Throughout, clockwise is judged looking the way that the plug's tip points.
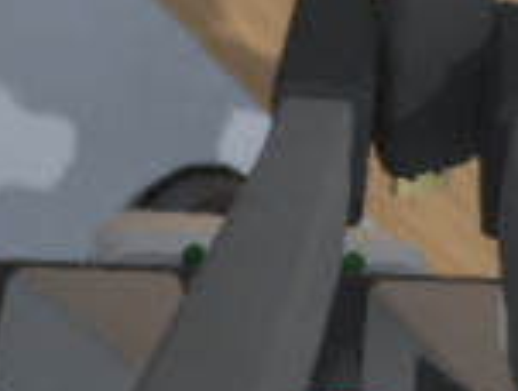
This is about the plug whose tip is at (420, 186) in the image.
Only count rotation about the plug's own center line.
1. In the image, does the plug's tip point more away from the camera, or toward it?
Away
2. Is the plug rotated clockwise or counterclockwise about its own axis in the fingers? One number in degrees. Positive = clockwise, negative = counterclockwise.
-21
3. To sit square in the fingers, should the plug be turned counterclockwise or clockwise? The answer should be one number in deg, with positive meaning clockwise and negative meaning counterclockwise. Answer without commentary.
21
